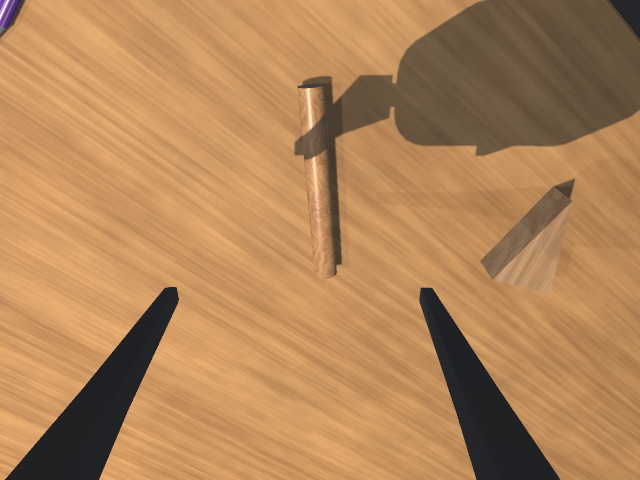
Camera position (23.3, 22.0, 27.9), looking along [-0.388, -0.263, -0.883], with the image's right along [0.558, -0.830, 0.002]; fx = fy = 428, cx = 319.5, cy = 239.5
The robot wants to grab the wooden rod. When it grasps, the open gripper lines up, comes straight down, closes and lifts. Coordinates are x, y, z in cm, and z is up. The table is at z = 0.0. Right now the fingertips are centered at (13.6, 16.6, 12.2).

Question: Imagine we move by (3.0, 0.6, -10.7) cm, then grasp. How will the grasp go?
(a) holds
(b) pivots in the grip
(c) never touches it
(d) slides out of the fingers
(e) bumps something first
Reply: d

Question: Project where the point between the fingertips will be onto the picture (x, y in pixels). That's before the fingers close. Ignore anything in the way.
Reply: (323, 158)

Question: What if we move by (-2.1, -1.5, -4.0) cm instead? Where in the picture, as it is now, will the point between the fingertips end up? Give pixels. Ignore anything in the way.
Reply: (303, 290)

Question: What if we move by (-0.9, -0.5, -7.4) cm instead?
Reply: (302, 237)
